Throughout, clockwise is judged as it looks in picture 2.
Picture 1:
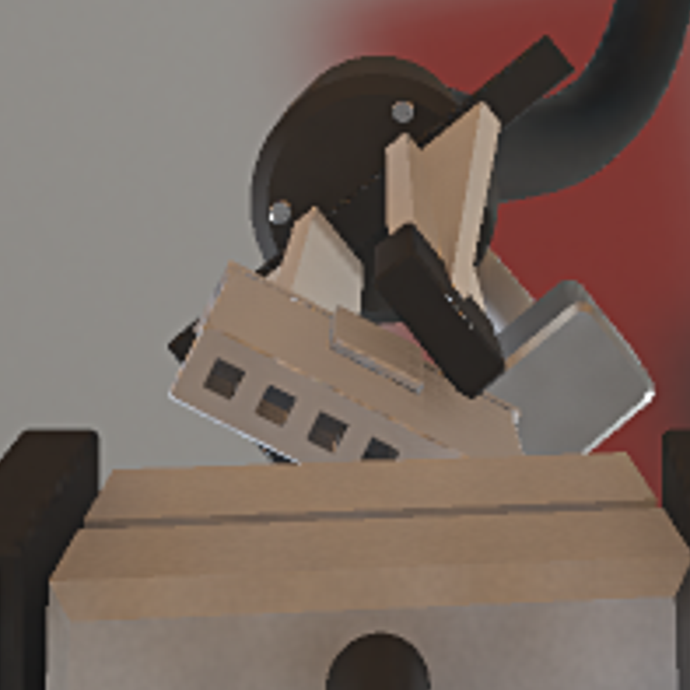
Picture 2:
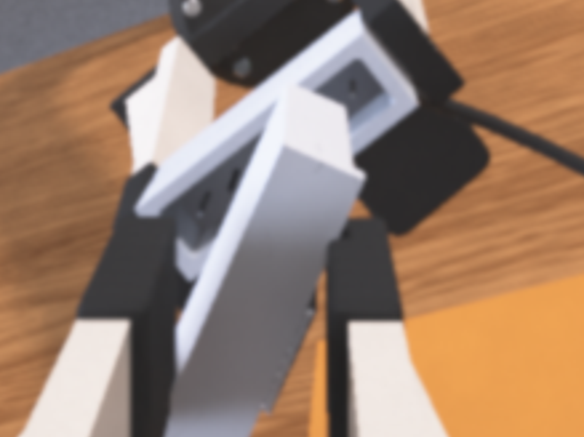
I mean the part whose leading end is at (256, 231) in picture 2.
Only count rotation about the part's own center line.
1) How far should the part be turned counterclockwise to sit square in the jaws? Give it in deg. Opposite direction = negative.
24
